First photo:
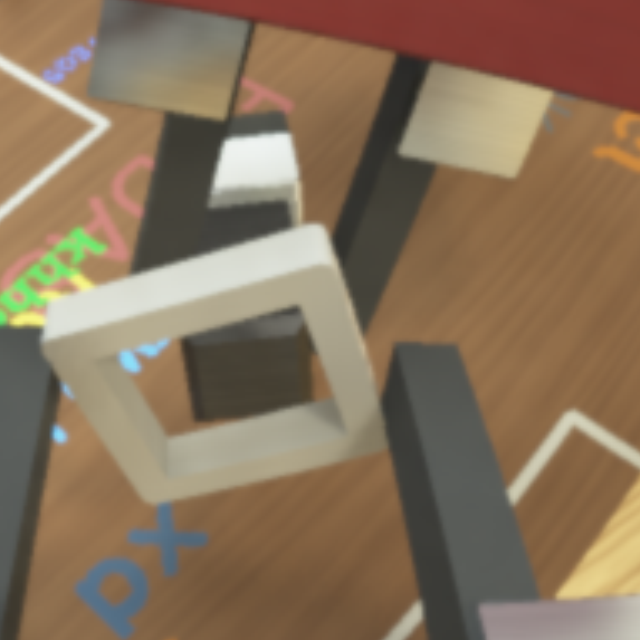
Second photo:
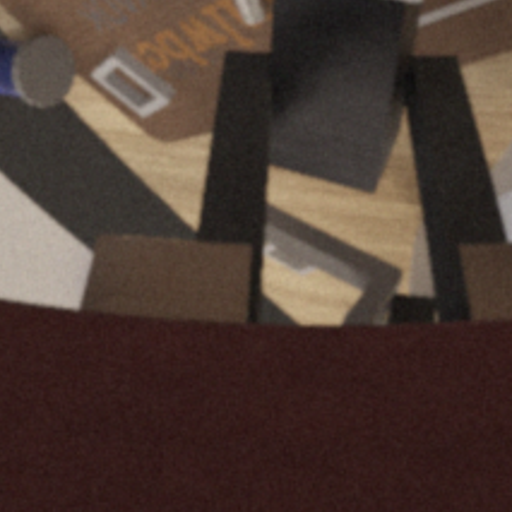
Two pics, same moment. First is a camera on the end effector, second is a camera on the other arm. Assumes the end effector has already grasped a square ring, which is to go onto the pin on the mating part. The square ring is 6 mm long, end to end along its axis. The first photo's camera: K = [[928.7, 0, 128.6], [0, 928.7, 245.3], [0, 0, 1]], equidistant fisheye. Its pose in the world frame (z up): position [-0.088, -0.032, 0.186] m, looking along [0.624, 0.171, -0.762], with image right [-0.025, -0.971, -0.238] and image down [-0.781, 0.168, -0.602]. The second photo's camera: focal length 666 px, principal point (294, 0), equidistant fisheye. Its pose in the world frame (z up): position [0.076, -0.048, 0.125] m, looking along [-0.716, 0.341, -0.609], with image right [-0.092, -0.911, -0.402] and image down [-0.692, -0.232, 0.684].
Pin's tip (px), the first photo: (249, 379)
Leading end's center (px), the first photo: (225, 359)
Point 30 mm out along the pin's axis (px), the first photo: (259, 541)
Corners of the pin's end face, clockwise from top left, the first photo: (193, 345), (296, 334), (301, 411), (205, 421)
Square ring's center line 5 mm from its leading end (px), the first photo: (227, 391)
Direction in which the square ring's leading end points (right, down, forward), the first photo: [0.03, -0.63, 0.77]
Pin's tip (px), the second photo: (335, 155)
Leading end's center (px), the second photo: (281, 294)
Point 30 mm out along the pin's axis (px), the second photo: (321, 267)
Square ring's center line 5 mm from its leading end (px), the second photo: (281, 308)
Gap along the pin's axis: 18 mm
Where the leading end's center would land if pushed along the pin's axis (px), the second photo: (286, 223)
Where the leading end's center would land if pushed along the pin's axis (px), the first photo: (221, 273)
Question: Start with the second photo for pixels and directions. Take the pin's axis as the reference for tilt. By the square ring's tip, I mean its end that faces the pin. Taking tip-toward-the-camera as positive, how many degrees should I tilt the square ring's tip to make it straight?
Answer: -8 degrees
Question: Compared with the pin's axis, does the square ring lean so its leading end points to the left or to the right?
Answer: Left
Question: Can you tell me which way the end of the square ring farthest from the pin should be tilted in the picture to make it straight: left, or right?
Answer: Left
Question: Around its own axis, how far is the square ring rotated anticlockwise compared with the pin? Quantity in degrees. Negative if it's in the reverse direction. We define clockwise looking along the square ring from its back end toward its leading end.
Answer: 12
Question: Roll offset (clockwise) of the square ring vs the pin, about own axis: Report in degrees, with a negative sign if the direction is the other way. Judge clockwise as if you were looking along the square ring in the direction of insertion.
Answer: -12
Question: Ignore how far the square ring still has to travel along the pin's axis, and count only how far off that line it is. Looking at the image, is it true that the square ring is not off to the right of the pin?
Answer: Yes
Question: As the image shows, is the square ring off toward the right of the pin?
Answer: No
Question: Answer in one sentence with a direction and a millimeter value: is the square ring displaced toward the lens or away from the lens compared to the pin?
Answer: It is displaced 17 mm toward the lens.
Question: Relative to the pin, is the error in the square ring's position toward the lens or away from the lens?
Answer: Toward the lens
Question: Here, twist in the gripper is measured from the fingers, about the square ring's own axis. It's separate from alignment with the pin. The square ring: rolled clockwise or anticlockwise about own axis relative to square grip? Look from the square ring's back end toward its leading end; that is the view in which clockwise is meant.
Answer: Anticlockwise
